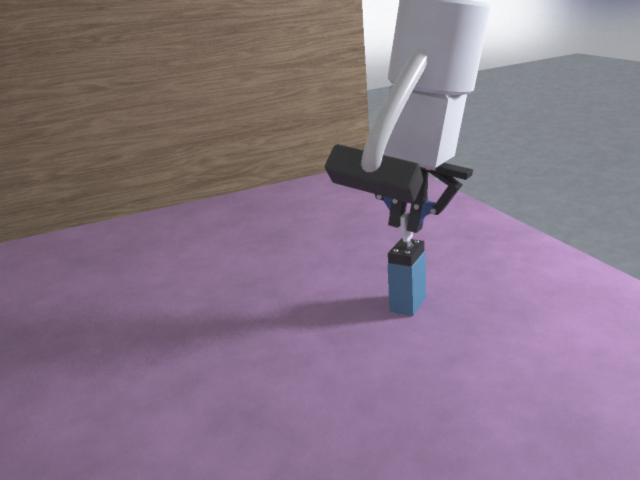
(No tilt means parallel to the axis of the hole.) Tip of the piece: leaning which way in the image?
Right

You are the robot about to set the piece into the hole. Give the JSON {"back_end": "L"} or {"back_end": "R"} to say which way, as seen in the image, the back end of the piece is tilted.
{"back_end": "L"}
